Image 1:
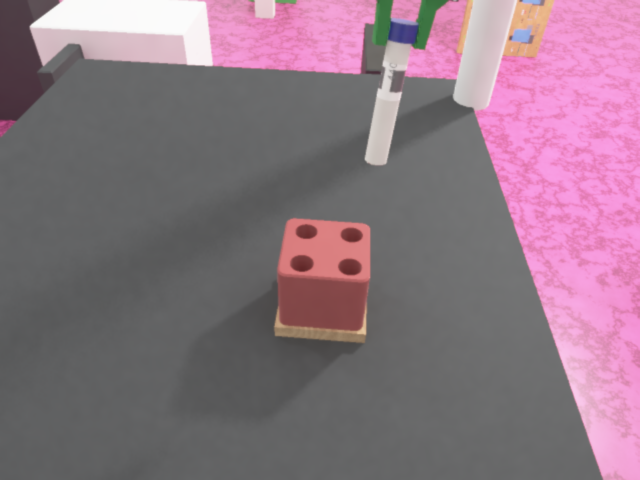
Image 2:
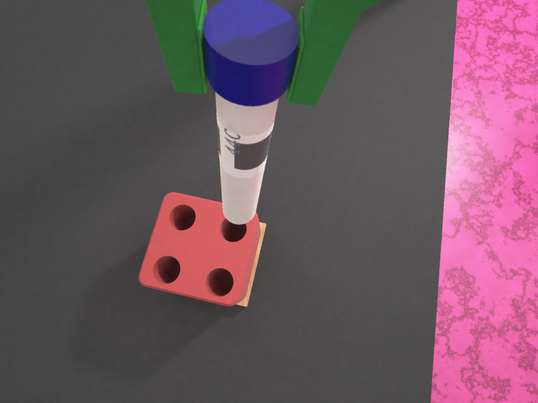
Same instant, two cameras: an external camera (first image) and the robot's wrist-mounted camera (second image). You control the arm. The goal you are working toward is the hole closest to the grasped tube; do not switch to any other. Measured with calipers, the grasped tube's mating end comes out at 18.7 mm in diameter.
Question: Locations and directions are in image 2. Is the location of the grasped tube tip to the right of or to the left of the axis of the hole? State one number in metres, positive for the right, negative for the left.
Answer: 0.014

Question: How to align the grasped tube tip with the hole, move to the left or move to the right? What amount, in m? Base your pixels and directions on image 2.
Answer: Left, 0.014 m

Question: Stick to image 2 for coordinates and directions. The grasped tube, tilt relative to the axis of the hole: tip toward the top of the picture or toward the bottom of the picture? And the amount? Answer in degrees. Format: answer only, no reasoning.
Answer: Down, 8.5 degrees

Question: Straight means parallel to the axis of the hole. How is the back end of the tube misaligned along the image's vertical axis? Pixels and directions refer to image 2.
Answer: Tilted up

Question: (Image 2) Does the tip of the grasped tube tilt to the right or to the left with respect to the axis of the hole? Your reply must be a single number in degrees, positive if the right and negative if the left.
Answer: -6.9

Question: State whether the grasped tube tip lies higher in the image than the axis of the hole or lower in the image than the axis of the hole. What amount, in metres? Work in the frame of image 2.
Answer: Lower, 0.004 m

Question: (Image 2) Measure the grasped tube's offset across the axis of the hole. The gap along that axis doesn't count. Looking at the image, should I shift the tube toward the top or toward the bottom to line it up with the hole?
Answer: Shift it toward the top of the image.
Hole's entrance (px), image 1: (351, 234)
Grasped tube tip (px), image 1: (375, 161)
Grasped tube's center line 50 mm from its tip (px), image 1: (386, 105)
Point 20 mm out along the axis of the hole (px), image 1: (353, 219)
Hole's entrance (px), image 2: (233, 228)
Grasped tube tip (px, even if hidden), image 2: (239, 209)
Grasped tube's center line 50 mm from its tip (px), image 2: (242, 165)
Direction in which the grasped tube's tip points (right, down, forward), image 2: [-0.11, 0.39, 0.91]
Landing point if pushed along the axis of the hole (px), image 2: (249, 233)
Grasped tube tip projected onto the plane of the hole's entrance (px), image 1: (366, 236)
